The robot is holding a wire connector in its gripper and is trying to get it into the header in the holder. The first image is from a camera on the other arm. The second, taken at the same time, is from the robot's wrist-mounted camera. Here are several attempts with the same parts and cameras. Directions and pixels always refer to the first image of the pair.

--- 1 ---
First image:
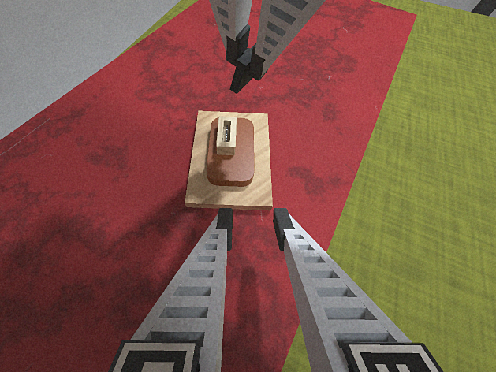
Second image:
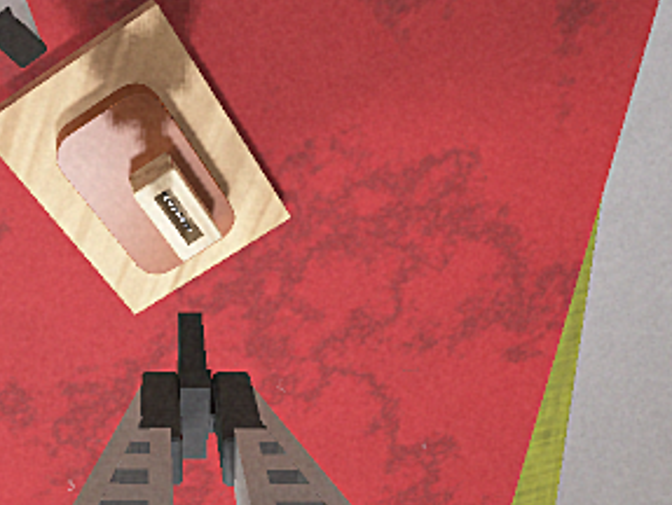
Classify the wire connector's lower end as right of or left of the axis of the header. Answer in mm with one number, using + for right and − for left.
8
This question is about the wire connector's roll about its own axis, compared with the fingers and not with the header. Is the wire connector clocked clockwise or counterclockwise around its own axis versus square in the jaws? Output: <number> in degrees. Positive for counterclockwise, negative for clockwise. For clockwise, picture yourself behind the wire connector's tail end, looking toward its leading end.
0
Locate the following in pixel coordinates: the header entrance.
(226, 130)

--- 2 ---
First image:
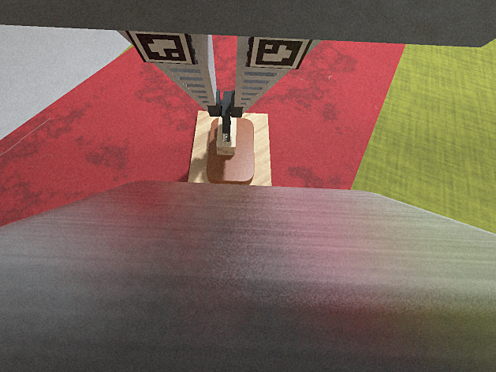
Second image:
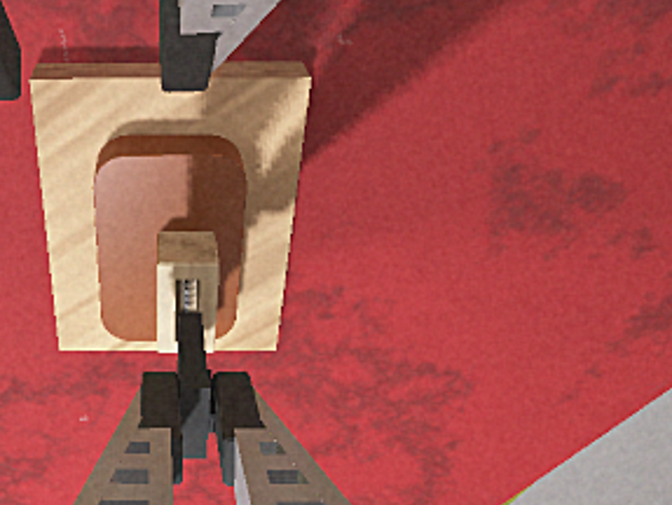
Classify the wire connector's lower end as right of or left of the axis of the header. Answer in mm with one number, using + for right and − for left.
0
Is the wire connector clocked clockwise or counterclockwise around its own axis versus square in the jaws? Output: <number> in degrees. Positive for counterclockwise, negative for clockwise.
0
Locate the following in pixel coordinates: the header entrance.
(226, 130)

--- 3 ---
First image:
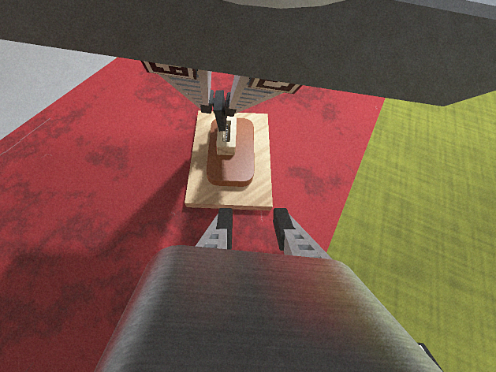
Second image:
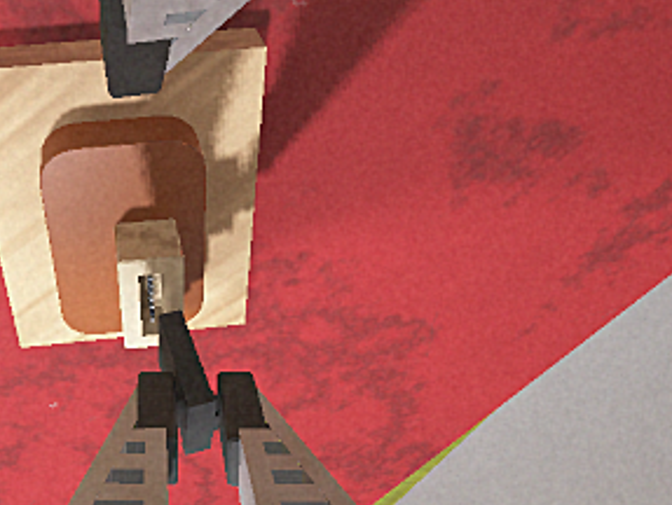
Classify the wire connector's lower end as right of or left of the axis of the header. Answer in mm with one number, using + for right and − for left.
-2
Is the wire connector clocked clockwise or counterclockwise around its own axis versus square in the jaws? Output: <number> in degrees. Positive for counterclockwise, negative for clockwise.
0
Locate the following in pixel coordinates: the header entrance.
(226, 130)
